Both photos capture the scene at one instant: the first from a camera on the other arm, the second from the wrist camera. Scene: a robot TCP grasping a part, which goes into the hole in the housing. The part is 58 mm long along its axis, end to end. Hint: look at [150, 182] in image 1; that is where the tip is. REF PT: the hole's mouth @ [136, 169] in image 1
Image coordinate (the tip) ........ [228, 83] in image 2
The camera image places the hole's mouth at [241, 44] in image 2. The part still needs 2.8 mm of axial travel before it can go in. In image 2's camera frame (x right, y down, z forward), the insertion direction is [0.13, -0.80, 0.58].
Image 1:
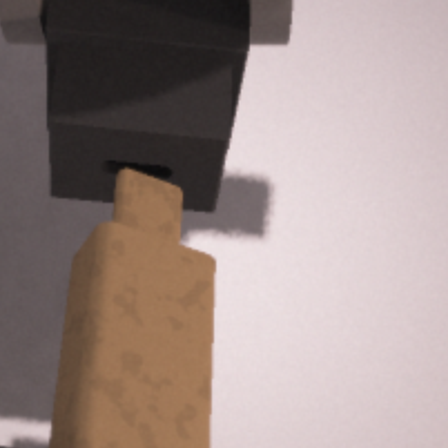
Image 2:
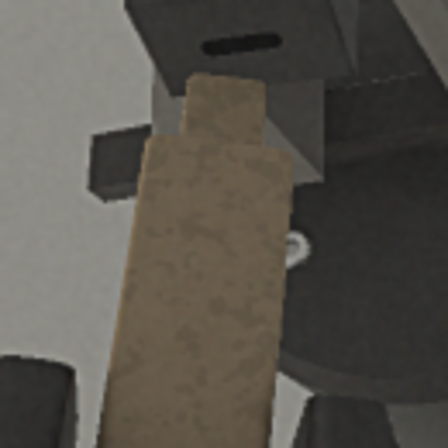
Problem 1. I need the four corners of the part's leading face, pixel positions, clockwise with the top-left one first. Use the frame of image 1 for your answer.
[121, 165], [185, 188], [177, 198], [114, 176]

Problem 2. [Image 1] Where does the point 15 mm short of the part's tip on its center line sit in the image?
[140, 310]

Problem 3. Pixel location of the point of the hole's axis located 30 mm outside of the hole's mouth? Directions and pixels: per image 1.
[112, 440]

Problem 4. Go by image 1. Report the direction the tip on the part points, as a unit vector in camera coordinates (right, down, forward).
[0.03, -0.83, 0.55]

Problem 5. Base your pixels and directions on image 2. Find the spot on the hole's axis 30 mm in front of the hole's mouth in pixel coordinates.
[205, 351]

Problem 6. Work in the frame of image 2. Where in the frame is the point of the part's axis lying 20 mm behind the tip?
[204, 280]

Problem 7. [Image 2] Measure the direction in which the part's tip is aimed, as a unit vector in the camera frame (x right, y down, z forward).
[0.13, -0.80, 0.58]

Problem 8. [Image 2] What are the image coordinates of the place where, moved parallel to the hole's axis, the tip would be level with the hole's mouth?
[231, 58]

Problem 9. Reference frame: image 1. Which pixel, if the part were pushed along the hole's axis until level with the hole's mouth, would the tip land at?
[151, 160]

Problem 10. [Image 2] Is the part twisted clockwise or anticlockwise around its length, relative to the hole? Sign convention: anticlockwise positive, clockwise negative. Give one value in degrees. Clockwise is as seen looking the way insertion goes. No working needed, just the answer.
-21

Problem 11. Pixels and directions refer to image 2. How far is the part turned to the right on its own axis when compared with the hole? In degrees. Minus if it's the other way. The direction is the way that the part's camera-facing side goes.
21
